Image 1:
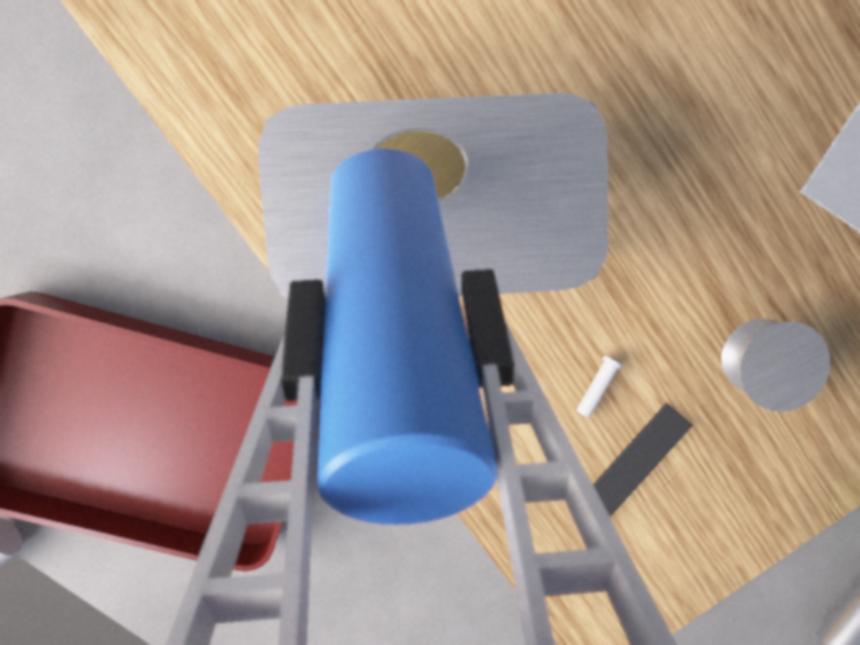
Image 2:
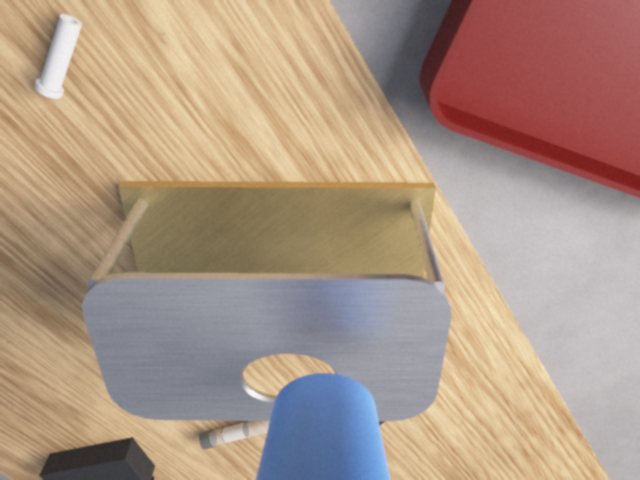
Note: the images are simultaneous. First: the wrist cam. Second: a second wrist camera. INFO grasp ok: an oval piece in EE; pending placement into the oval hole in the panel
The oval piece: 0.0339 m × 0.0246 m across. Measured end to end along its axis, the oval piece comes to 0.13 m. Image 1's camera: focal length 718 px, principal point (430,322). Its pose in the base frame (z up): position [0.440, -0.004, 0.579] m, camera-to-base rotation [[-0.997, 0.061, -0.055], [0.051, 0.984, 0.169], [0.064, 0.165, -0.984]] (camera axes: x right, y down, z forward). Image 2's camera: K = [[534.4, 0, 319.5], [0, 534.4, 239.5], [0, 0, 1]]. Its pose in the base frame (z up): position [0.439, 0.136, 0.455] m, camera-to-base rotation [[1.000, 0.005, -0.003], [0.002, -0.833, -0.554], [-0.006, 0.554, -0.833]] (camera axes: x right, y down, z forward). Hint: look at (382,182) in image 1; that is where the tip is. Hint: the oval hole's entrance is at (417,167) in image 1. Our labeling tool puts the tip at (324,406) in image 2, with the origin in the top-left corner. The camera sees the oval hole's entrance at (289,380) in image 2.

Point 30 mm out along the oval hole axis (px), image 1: (422,162)

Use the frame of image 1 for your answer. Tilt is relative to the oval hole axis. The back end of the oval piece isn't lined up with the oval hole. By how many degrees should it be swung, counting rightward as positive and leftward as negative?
-2.0°

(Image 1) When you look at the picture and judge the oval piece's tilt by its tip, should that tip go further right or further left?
The tip should go further right.
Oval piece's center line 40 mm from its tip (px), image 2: (323,472)

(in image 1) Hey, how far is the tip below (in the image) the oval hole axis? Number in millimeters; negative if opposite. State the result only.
5.7
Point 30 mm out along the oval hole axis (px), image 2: (284,452)
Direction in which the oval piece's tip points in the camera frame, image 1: [-0.09, -0.59, 0.80]
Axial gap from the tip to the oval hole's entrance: 16.0 mm

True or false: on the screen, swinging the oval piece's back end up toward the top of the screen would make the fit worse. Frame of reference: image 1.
False

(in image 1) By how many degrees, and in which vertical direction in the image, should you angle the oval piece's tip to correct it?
26.9° down
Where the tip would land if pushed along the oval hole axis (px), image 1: (382,183)
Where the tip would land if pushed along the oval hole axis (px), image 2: (324,370)

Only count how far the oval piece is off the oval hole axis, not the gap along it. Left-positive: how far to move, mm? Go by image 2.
12.6 mm
